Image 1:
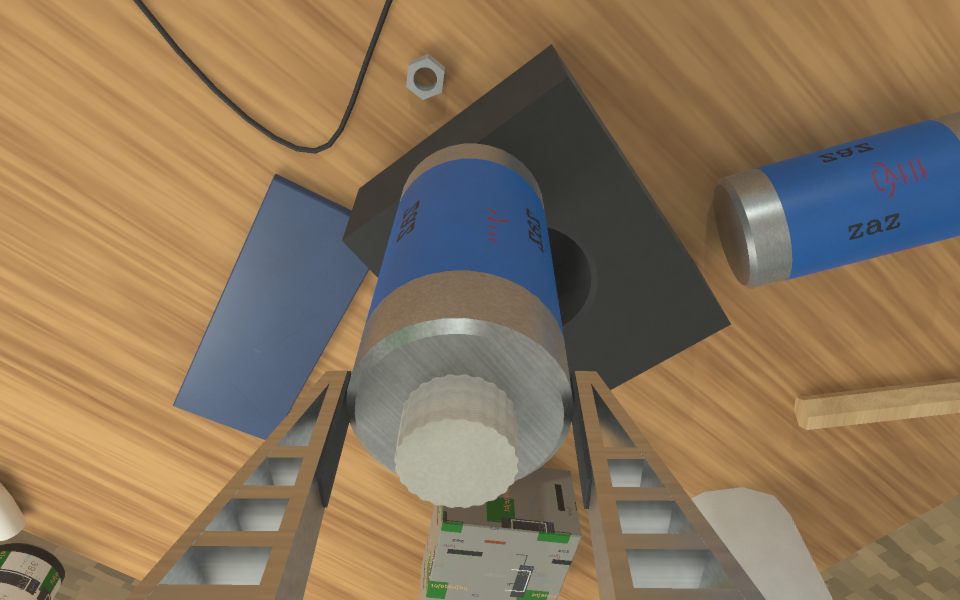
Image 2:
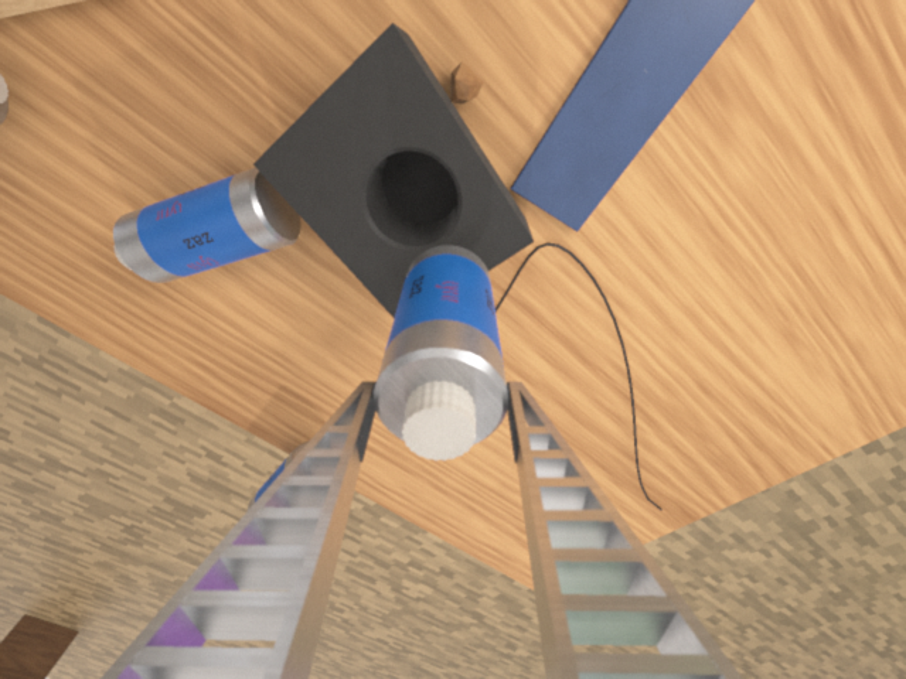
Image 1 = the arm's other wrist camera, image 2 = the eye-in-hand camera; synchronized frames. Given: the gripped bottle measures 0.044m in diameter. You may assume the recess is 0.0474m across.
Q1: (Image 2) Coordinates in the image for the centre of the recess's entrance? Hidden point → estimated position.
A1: x=411, y=202
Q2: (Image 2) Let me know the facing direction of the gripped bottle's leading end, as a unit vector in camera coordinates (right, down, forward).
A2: [0.02, -0.54, 0.84]
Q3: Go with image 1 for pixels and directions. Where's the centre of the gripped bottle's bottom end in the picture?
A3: x=472, y=210
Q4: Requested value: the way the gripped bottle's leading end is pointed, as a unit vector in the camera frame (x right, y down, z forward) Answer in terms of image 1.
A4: [0.02, -0.54, 0.84]
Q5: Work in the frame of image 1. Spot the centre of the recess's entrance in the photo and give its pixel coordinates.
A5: x=526, y=287
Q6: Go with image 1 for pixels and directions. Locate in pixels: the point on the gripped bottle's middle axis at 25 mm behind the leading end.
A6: x=469, y=248
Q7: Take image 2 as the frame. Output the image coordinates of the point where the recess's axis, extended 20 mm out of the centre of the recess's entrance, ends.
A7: x=405, y=213
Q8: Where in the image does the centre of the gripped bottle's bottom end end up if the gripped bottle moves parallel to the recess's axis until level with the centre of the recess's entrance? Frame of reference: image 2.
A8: x=450, y=272
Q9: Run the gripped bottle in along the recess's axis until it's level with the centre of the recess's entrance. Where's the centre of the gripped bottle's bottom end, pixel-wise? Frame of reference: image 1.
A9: x=471, y=189
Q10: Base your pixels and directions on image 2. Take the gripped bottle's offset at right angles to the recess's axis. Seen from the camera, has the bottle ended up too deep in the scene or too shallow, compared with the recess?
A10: Too deep
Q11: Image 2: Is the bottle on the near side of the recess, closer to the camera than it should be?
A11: No
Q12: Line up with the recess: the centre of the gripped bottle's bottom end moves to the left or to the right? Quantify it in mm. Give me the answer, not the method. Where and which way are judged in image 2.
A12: left, 30.0 mm
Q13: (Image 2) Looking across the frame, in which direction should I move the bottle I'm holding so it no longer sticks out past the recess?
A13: To the left.
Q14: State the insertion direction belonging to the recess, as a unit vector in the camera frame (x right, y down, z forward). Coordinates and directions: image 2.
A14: [0.05, -0.54, 0.84]
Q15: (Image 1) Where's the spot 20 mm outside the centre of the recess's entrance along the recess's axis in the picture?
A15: x=530, y=318
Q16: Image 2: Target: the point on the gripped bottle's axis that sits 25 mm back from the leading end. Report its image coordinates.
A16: x=446, y=307
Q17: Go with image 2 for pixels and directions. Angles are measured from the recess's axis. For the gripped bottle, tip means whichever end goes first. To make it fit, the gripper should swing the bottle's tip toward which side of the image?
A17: Right
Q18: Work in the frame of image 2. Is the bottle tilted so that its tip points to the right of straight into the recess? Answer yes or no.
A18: no
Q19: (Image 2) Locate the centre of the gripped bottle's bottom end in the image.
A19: x=448, y=284
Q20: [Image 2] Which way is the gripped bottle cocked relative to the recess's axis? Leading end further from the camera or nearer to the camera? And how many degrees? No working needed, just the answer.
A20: further, 1°
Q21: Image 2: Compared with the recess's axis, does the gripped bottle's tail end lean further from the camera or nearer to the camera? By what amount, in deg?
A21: nearer, 1°
